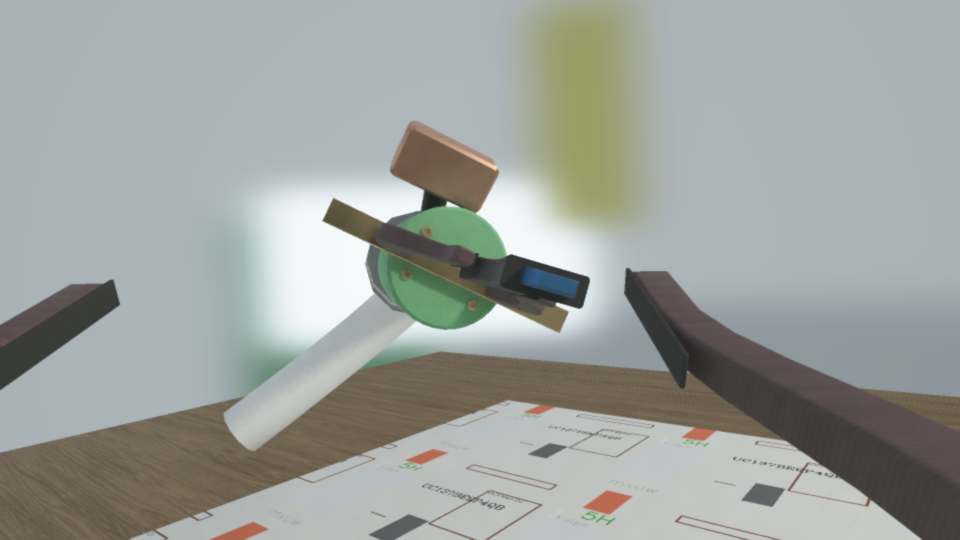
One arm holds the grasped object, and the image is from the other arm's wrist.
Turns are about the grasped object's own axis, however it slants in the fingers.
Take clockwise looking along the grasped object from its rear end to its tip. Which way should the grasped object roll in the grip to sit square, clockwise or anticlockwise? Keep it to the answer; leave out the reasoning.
anticlockwise

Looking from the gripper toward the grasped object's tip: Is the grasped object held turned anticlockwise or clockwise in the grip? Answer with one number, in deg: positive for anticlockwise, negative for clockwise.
-9.6

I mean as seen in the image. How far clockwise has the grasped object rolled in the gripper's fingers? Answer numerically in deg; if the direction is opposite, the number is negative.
-9.6

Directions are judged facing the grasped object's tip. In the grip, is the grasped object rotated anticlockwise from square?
yes
